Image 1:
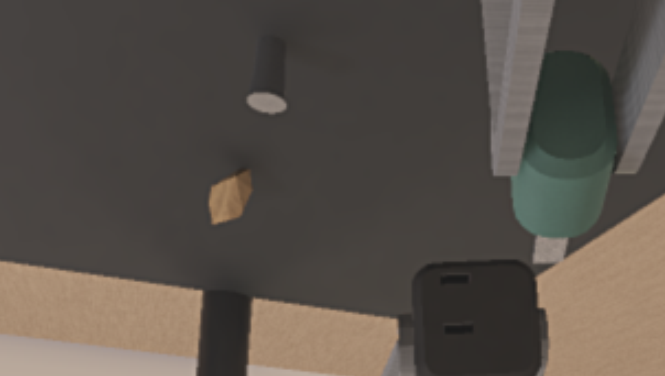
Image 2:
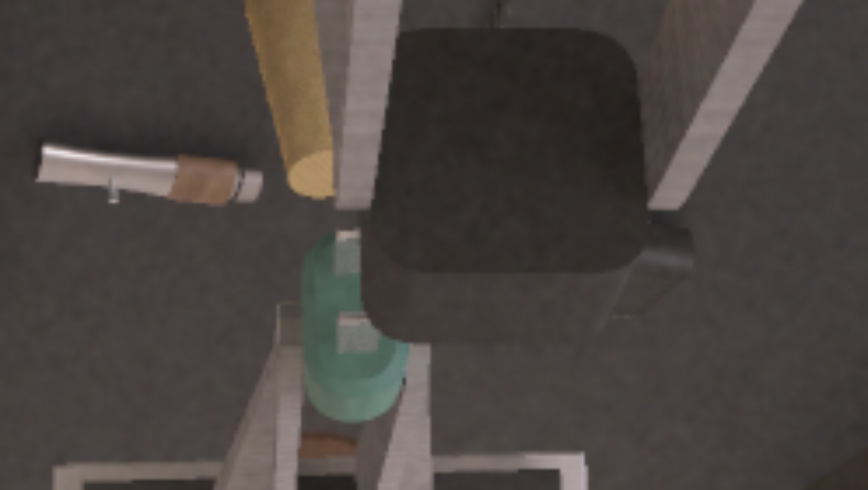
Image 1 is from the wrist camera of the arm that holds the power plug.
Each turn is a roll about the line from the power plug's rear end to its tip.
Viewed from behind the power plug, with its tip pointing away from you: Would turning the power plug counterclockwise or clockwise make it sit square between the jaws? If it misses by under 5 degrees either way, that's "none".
none
